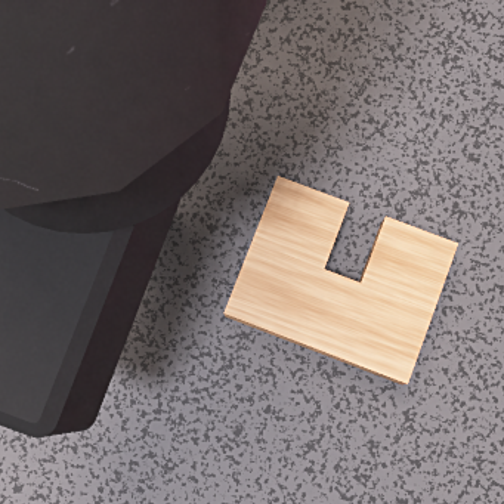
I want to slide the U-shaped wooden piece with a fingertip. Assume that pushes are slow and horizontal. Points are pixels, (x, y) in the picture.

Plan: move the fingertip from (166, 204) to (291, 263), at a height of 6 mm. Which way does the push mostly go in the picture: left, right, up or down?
right

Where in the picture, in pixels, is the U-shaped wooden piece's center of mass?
(338, 284)

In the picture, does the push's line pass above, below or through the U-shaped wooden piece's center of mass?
Through it

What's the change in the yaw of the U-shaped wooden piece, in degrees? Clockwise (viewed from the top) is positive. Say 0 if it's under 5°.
0
